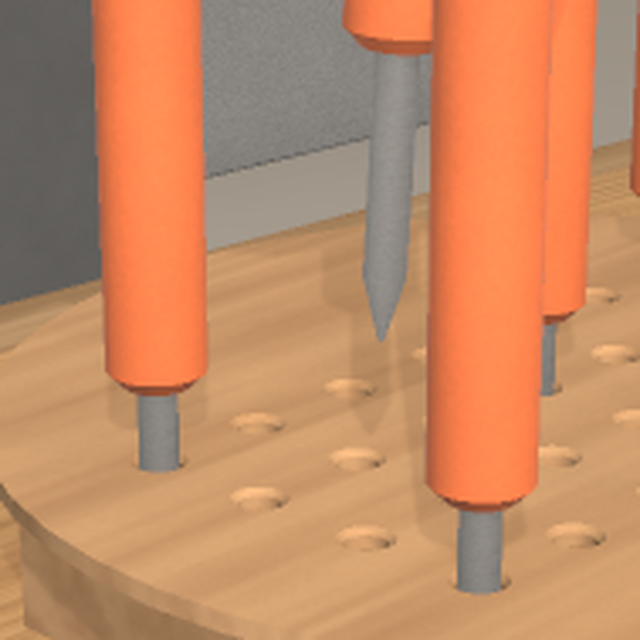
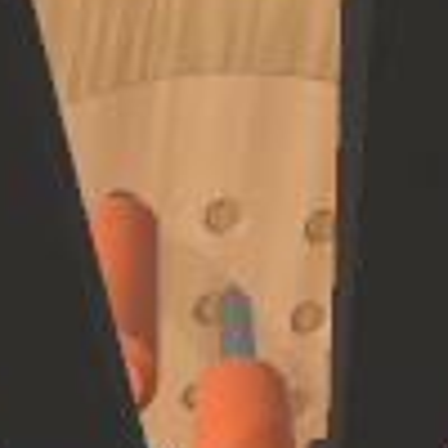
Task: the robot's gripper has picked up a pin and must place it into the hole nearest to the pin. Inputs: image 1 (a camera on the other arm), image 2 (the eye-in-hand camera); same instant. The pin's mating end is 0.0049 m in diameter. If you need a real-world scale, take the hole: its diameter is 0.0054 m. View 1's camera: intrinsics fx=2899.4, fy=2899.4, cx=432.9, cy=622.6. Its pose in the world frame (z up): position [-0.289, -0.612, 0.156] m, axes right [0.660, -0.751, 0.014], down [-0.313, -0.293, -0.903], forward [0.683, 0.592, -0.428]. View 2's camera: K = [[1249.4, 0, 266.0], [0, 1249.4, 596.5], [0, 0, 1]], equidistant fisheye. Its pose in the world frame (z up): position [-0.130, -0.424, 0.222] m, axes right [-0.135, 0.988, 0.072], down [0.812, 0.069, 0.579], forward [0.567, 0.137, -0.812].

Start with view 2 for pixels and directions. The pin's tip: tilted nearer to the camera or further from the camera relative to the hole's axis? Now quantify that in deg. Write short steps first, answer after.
Tip at [233, 285]
30 mm back along its center line: [239, 380]
If it were straight, that would be at [244, 368]
The difference has a component of 10.9 px further from the camera
At about 6.96 px/mm, that's 10.9 / 6.96 = 1.6 mm
Its back end leans asin(1.6 / 30) = 3° that way, so its tip points nearer to the camera
Answer: Nearer, 3°
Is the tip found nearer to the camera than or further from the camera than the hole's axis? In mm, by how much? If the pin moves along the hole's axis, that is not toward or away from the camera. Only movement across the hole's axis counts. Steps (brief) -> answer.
View 2: tip at [233, 285], hole at [225, 219]
View 1: tip at [380, 340], hole at [366, 538]
Let g be the gap along the axis, d the offset away from view 2's camera, and s the offset to the right in view 2
s ≈ -0.1 mm
In view 2 it looks 10.0 mm out along the axis: 0.31 g + 0.95 d = 10.0
In view 1 it looks 22.0 mm out along the axis: 0.92 g + 0.35 d + 0.19 s = 22.0
Solving: g = 22.8 mm, d = 3.1 mm
Answer: Further, 3.1 mm
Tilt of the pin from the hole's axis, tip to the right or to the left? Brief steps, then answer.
Tip at [233, 285]
30 mm back along its center line: [239, 380]
If it were straight, that would be at [244, 368]
The difference has a component of 6.6 px to the left
At about 7.75 px/mm, that's 6.6 / 7.75 = 0.9 mm
Its back end leans asin(0.9 / 30) = 2° that way, so its tip points to the right
Answer: Right
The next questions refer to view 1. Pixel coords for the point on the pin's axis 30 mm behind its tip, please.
[396, 72]
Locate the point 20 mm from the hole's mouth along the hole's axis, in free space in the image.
[366, 372]
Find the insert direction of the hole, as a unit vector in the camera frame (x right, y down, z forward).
[-0.01, 0.90, 0.43]
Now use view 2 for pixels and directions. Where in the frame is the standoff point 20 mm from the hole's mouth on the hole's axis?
[230, 260]
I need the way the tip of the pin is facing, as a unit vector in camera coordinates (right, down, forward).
[-0.05, -0.62, 0.78]
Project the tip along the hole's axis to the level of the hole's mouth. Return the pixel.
[226, 236]
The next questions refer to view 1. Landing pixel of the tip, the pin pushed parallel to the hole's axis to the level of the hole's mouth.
[379, 529]
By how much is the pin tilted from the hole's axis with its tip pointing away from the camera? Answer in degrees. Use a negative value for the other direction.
-2
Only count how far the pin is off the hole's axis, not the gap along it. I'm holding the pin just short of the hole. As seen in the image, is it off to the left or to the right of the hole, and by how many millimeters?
To the right, 1.5 mm
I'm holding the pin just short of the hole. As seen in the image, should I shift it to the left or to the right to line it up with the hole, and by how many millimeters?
To the left, 1.5 mm
